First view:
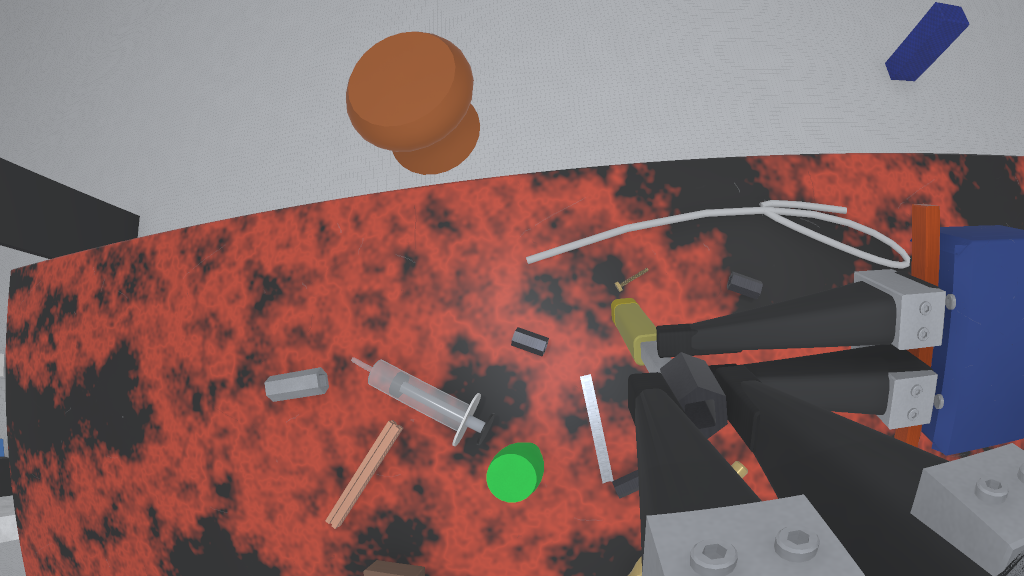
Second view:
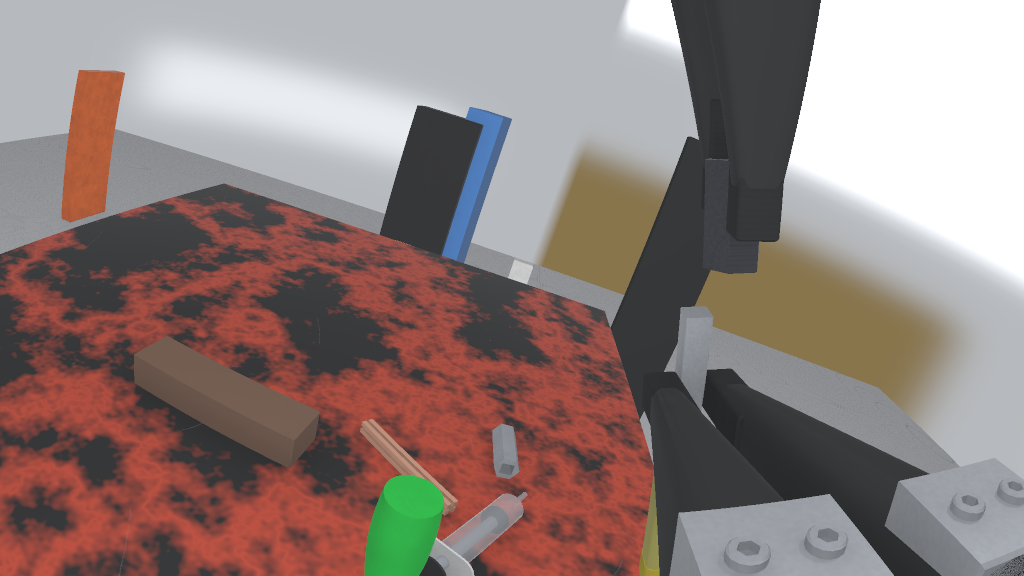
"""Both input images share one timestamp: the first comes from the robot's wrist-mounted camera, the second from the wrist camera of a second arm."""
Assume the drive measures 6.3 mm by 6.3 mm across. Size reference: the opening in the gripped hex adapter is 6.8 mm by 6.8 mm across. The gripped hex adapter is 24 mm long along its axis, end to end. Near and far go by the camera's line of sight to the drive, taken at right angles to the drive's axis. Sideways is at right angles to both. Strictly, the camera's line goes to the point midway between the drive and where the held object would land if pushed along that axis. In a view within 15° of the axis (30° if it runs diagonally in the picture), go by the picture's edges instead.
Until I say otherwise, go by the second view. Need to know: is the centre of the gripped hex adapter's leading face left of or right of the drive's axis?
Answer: right

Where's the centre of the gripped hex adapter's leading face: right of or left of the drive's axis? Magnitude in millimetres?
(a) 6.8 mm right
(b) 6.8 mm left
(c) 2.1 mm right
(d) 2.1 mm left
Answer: a

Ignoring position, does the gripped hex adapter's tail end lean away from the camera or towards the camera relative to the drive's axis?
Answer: away

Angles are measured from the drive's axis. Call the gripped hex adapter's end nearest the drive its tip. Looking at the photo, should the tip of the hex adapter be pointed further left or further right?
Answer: It should be pointed further left.

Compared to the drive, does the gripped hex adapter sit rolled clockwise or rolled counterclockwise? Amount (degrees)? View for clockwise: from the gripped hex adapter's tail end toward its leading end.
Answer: counterclockwise, 6°

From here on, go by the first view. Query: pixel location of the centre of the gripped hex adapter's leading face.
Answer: (683,376)

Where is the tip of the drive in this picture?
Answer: (673,386)

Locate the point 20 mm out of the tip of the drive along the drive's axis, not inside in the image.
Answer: (692,416)

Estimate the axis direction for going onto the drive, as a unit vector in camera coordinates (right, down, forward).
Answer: [0.04, -0.21, 0.98]

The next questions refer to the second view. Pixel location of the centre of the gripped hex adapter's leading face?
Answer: (730,267)

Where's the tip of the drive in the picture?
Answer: (696,312)

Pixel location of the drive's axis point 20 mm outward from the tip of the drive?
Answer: (703,226)

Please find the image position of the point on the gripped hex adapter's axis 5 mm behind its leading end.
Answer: (732,245)

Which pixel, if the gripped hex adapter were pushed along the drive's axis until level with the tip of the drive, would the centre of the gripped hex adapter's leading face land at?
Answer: (726,311)

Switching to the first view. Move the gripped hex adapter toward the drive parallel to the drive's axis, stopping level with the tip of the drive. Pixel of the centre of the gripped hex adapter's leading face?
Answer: (674,363)

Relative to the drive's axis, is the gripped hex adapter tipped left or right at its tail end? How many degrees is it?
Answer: left, 6°

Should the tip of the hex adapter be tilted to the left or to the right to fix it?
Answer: The tip should be tilted to the left.

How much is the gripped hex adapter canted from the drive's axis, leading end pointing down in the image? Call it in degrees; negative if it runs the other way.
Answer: -1
